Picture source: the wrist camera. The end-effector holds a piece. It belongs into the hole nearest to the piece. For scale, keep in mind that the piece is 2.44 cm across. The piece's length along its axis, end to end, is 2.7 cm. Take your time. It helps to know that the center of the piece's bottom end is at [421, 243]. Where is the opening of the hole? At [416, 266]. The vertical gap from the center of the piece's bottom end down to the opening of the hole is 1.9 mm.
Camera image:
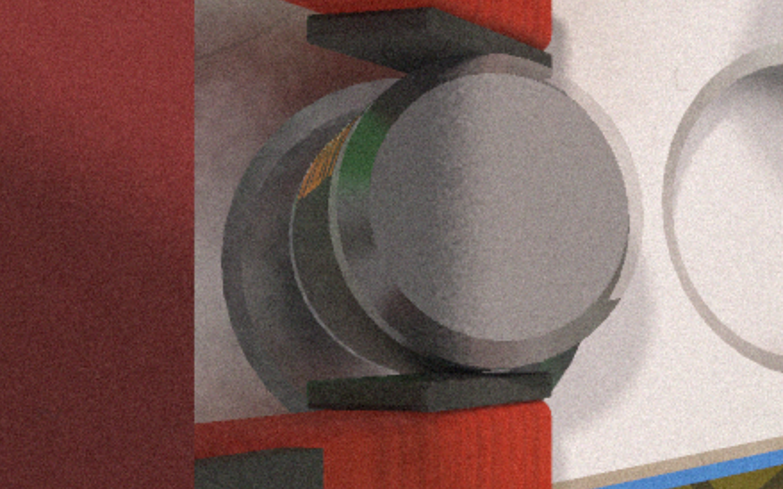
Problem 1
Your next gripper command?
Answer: It's lined up and straight, so guide it straight in.
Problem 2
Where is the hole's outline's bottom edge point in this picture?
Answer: [415, 434]
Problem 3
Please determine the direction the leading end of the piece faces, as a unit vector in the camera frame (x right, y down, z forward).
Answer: [-0.38, 0.06, 0.92]
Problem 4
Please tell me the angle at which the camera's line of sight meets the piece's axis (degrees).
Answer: 14°
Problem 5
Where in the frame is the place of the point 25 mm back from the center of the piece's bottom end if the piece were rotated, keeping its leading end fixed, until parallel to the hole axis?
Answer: [500, 217]
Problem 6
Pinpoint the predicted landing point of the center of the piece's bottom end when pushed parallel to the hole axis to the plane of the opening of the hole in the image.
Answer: [416, 244]
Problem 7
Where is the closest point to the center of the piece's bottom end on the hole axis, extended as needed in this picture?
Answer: [421, 265]
